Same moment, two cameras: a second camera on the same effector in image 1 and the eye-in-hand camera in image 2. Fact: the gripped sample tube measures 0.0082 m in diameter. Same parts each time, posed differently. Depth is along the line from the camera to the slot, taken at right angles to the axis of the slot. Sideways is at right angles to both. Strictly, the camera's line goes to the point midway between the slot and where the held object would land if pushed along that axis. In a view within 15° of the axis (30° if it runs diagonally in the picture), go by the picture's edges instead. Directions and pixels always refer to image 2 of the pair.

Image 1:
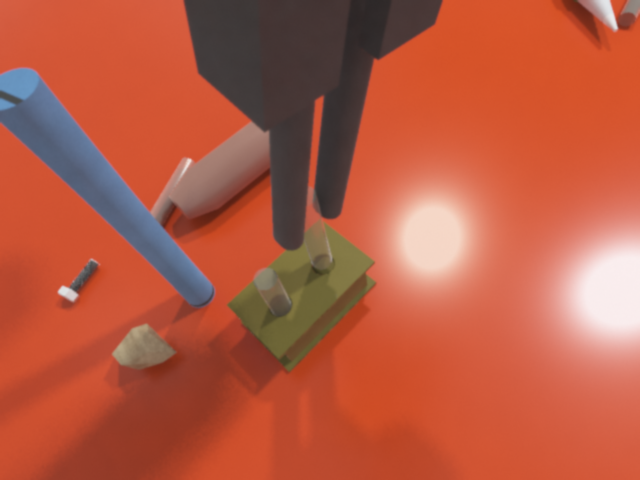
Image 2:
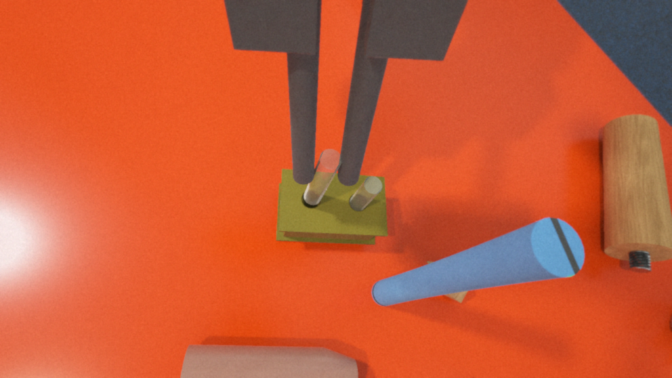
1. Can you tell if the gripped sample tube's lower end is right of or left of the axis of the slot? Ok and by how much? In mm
0.0 mm
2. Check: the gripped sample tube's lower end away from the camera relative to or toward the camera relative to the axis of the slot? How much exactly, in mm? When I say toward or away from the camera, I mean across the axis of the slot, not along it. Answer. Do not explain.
0.0 mm
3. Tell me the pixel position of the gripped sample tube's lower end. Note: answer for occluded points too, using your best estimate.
x=312, y=197
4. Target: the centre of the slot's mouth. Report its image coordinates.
x=311, y=199
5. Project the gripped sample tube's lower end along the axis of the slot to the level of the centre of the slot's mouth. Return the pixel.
x=311, y=199

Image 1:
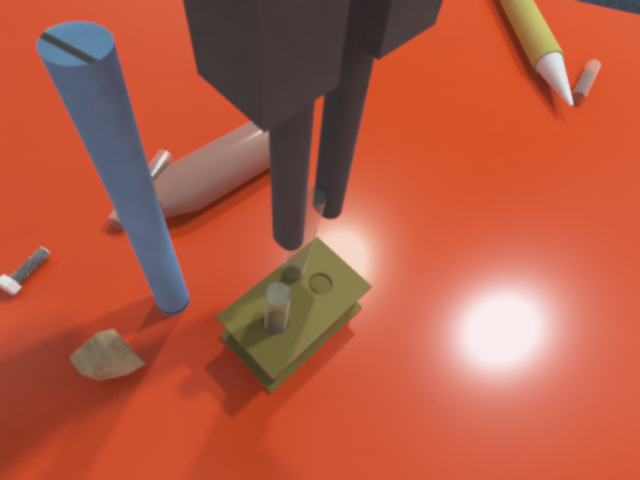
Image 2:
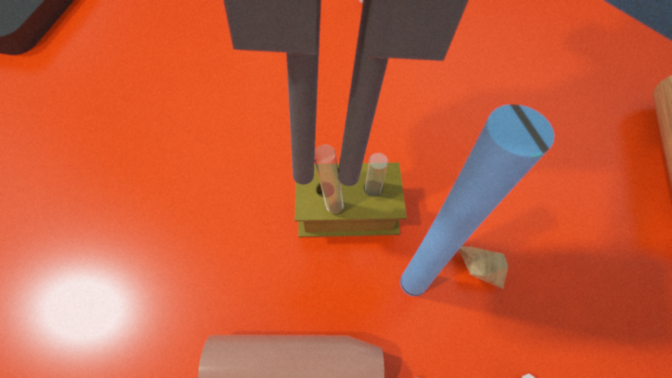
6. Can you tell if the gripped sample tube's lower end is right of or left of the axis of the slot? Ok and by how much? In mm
Right, 4.4 mm
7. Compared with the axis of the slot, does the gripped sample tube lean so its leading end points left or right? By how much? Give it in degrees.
Right, 5 degrees
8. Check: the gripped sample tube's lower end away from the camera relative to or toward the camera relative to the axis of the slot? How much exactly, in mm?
Toward, 10.3 mm
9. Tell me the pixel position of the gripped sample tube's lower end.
x=335, y=206
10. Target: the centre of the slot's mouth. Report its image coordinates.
x=325, y=189
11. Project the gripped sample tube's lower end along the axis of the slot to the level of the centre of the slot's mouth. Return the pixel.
x=335, y=208

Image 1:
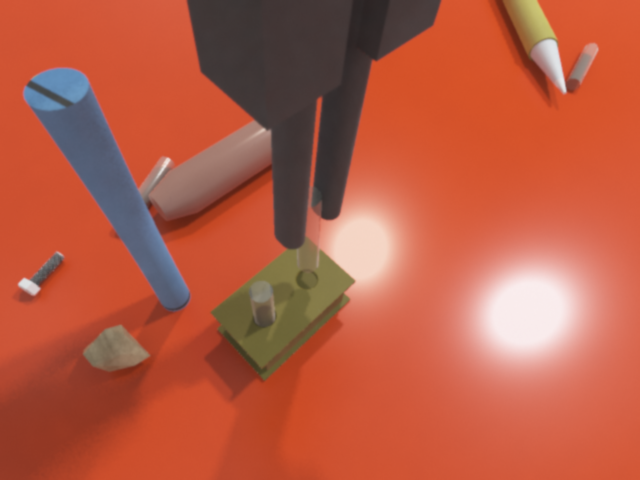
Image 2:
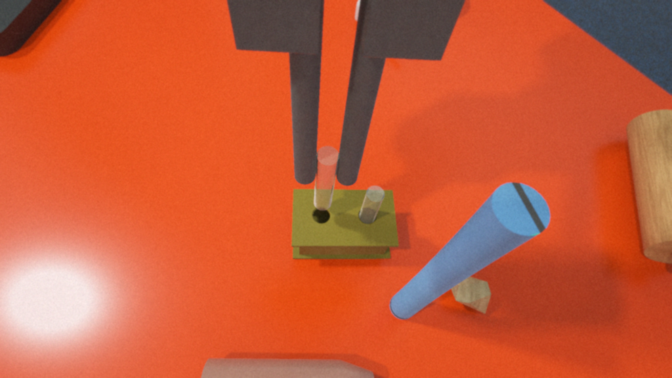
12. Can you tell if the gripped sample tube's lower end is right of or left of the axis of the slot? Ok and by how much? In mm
Left, 0.1 mm
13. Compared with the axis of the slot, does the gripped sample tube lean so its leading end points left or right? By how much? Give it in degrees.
0 degrees
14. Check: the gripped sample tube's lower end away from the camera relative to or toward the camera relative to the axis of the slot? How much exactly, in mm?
Away, 0.1 mm
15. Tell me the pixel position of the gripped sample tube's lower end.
x=322, y=203
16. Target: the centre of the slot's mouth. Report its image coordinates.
x=321, y=215
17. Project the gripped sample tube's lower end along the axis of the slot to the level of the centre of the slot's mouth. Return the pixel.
x=321, y=214

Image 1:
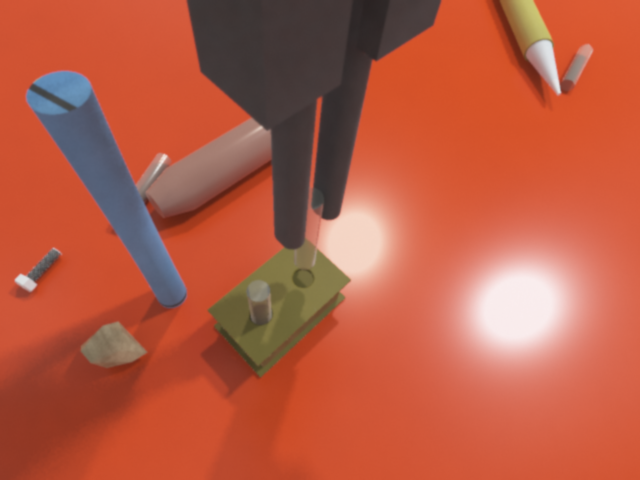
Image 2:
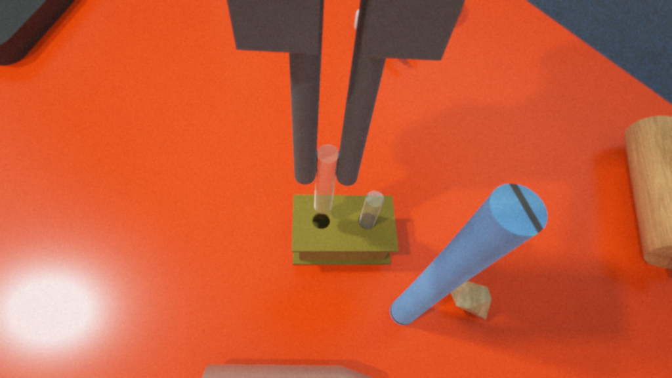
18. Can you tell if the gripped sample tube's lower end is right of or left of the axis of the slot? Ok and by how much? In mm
0.0 mm
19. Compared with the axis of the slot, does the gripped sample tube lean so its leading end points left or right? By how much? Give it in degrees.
0 degrees
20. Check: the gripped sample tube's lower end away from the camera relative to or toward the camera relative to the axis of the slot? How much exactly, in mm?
0.0 mm
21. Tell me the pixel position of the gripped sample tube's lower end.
x=322, y=206
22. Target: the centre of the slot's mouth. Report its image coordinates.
x=321, y=220
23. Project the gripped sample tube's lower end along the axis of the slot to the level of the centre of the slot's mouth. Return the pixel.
x=321, y=220

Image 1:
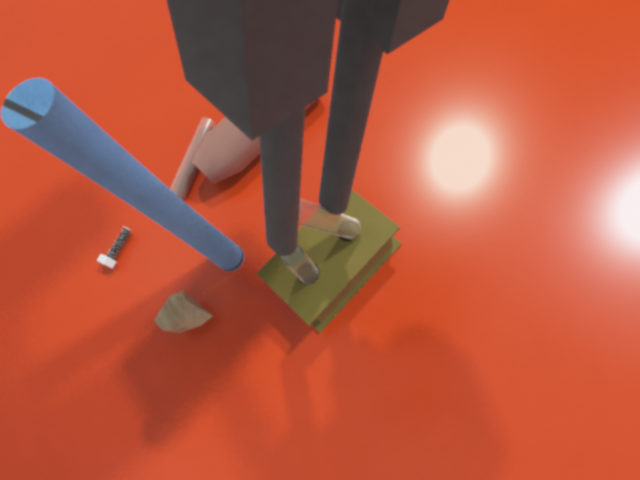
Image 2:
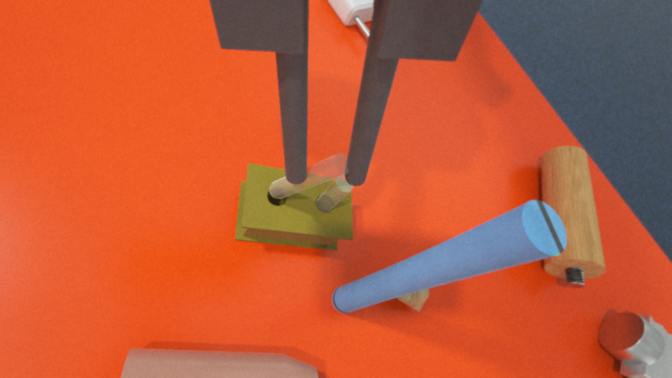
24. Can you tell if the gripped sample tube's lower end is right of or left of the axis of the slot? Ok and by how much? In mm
Left, 1.3 mm
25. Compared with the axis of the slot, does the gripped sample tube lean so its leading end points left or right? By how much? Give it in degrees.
Left, 20 degrees
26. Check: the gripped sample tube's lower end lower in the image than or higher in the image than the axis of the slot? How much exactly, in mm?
Higher, 1.7 mm
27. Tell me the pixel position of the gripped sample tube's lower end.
x=276, y=190
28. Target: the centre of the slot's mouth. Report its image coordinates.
x=277, y=196
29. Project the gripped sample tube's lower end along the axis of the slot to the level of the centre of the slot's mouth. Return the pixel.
x=274, y=192
